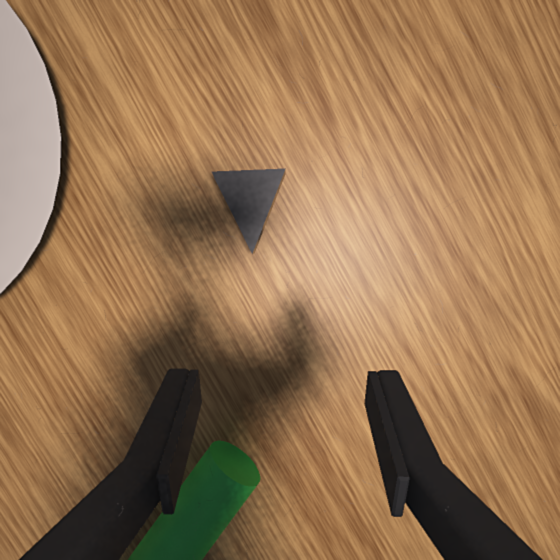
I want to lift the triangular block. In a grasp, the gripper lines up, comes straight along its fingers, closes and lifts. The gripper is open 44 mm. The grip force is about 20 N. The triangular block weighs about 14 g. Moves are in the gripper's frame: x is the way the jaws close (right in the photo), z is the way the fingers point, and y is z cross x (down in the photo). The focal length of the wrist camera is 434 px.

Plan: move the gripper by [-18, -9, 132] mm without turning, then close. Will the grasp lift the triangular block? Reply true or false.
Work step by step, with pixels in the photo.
Open fingertips: [208, 212] and [290, 212]
Their height above the table: 9 mm
Way in: clear.
The fingers overlap it by 12 mm from their tips.
Width at the pads: 23 mm
Once gripped, the pads press on it about 25° from head-on.
Weight: about 14 g
Center of mass: [251, 200]
The pads can hold that.
Answer: true

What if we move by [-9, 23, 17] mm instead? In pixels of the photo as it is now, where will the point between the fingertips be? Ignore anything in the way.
[256, 409]

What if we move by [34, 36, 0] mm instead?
[393, 482]

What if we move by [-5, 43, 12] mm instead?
[267, 465]

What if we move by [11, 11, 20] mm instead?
[317, 374]

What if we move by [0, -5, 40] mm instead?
[282, 300]

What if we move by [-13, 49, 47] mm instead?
[250, 405]
